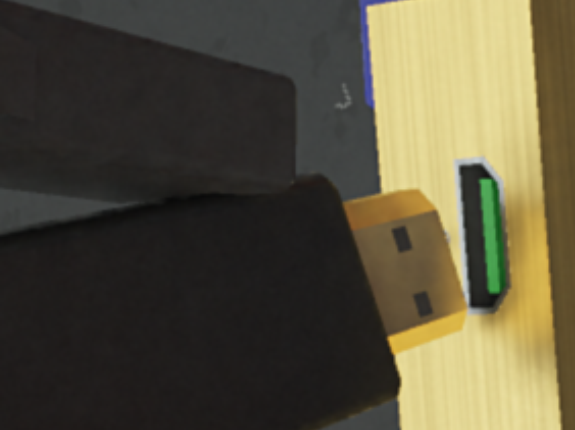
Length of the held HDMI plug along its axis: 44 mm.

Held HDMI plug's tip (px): (439, 259)
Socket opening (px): (483, 235)
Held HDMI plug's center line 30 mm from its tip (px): (52, 374)
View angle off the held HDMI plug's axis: 58 degrees
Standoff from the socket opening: 3.8 mm
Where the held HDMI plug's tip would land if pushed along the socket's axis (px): (472, 259)
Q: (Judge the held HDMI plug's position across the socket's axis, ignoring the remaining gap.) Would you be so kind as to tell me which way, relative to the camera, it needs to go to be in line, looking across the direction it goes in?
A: Toward the camera
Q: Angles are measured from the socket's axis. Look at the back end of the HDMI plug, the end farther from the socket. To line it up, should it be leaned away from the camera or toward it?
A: Toward it
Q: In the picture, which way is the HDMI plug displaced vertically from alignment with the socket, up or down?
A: Down
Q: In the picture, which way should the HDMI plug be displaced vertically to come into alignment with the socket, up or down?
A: Up
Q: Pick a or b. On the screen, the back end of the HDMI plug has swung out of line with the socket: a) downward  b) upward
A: a
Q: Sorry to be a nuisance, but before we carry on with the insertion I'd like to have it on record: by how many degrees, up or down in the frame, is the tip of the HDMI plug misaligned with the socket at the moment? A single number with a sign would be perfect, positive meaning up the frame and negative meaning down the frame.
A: +15°
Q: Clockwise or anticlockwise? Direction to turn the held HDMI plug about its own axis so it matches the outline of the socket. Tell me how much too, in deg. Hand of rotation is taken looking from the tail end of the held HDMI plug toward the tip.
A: Anticlockwise, 1 degree
